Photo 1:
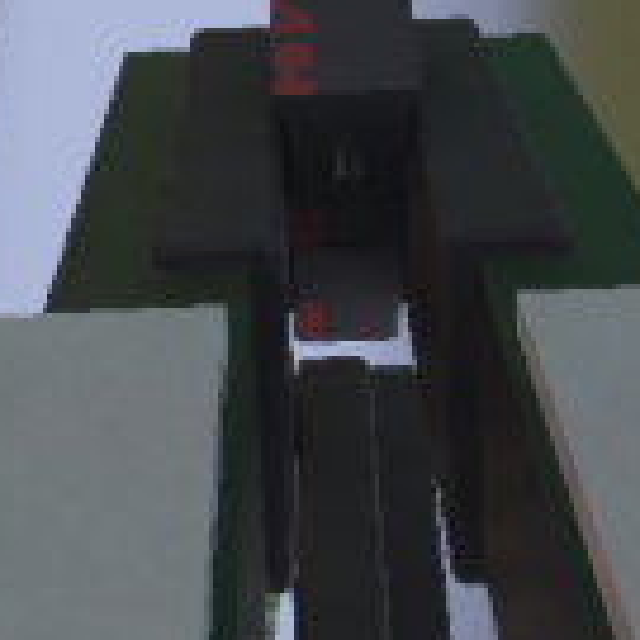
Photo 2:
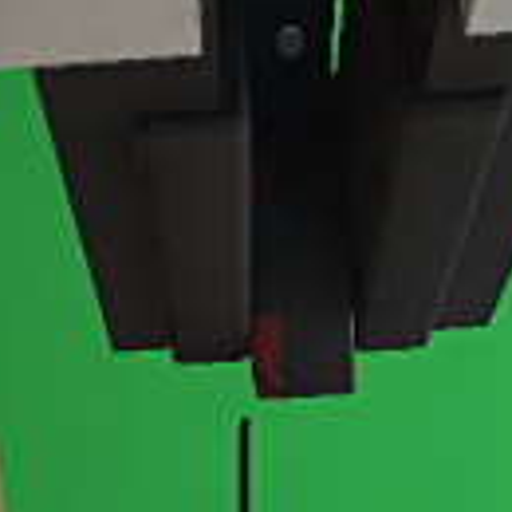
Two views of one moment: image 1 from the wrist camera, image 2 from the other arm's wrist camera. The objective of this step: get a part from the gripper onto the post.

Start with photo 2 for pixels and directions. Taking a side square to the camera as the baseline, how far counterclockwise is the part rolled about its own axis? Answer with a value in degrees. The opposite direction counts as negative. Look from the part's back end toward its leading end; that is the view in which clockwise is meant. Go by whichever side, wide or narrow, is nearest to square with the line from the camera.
4
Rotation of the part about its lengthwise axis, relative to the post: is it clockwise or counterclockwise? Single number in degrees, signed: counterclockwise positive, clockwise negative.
5
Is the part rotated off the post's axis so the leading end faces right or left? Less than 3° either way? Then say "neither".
Right
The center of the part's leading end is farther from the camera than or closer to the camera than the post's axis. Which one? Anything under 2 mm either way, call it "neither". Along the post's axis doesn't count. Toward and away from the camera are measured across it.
Farther
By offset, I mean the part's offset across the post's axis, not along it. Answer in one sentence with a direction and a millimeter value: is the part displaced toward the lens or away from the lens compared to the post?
It is displaced 6.3 mm away from the lens.
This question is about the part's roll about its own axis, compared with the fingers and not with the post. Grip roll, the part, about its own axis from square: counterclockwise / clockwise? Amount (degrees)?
0°
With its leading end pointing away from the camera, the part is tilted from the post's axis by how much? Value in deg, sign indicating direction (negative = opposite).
0
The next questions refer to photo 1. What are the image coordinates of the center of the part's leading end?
(342, 266)
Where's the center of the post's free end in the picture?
(281, 345)
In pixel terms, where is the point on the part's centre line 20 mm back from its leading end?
(342, 153)
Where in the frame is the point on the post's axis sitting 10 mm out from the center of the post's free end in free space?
(284, 296)
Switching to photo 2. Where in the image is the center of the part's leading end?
(300, 382)
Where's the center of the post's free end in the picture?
(244, 423)
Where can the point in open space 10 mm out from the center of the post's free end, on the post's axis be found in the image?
(244, 317)
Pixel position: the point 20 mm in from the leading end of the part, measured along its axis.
(289, 173)
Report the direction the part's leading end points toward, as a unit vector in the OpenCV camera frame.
[0.07, 0.97, 0.23]
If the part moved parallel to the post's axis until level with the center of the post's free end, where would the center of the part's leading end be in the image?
(300, 407)
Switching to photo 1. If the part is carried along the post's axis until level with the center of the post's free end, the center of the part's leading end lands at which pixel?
(341, 279)
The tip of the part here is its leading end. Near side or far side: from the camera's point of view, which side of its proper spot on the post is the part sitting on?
Far side
